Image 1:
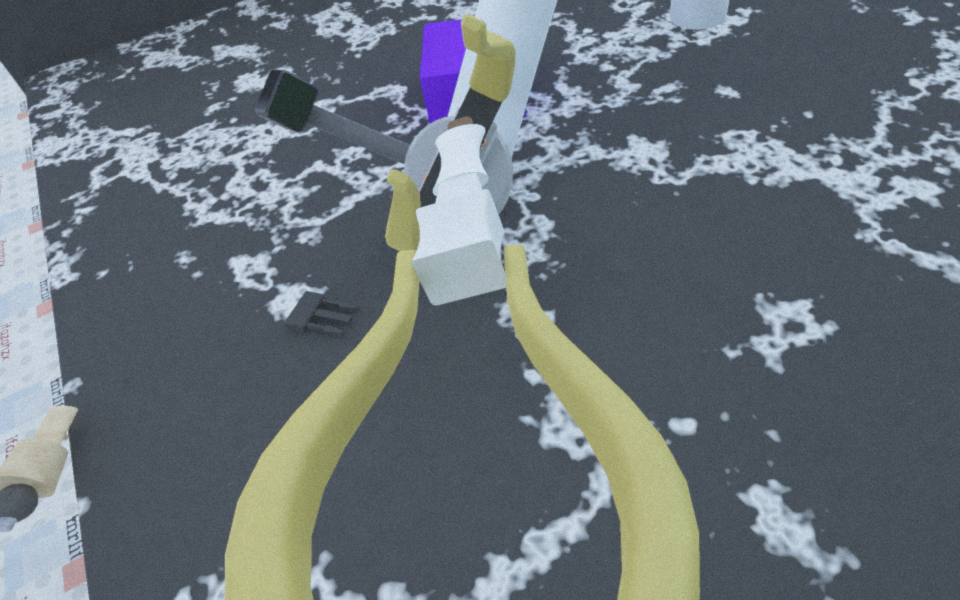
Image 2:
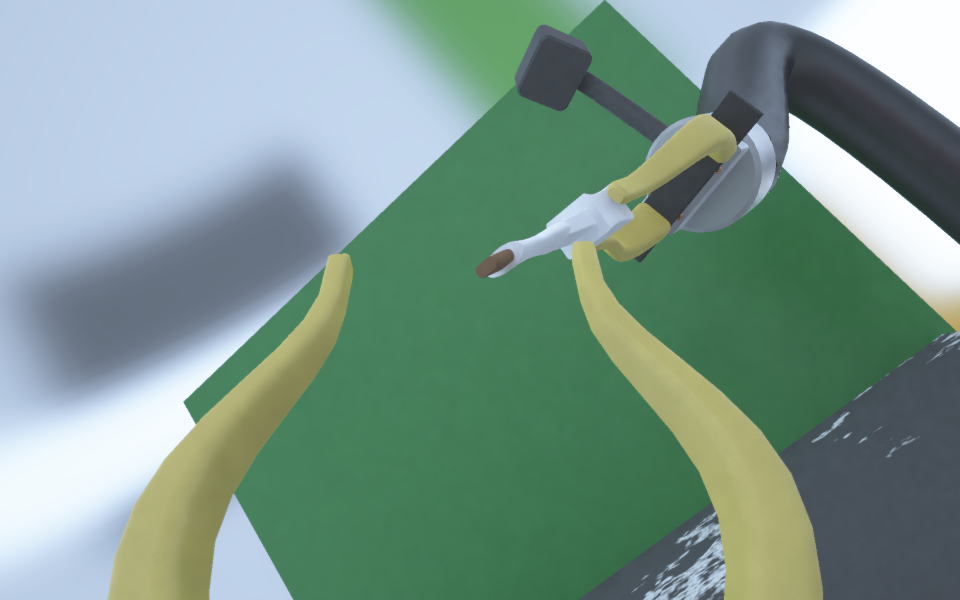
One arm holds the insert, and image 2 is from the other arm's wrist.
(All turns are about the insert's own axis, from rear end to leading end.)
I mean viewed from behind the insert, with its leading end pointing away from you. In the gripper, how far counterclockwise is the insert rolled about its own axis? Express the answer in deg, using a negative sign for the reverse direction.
15
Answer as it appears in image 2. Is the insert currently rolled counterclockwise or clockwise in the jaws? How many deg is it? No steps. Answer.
clockwise, 15 degrees
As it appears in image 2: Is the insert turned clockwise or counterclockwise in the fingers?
clockwise
